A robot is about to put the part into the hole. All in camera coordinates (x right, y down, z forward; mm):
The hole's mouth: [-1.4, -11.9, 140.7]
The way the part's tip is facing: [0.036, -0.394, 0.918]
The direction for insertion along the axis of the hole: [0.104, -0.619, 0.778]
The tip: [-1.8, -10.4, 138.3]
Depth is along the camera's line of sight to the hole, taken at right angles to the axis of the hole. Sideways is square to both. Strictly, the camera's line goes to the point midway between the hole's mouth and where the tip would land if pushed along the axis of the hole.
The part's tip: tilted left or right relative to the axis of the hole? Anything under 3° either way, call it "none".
none

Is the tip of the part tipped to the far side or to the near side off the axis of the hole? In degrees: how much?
16° to the far side

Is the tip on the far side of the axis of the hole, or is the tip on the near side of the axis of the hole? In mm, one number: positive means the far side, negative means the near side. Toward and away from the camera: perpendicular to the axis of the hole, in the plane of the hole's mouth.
0
